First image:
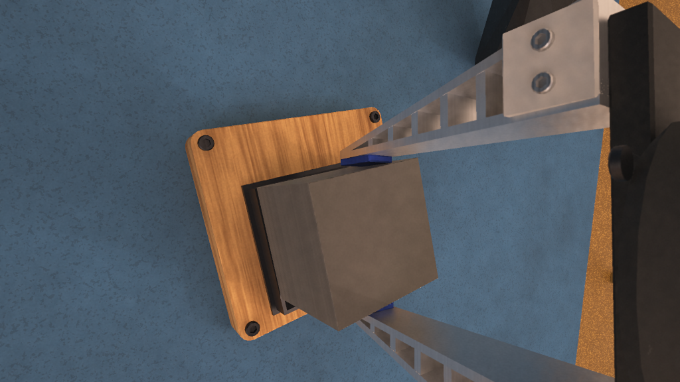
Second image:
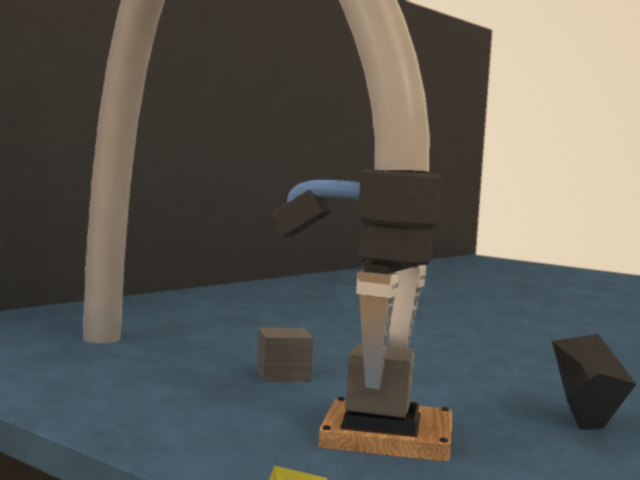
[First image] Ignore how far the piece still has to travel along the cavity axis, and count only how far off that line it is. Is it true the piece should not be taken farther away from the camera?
No
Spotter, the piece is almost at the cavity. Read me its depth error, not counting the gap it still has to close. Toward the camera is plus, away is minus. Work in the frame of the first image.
+5 mm
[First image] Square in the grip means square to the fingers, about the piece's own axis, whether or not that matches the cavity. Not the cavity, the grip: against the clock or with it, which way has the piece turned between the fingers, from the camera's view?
against
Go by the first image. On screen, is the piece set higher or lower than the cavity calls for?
higher
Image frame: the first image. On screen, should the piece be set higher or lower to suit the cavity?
lower
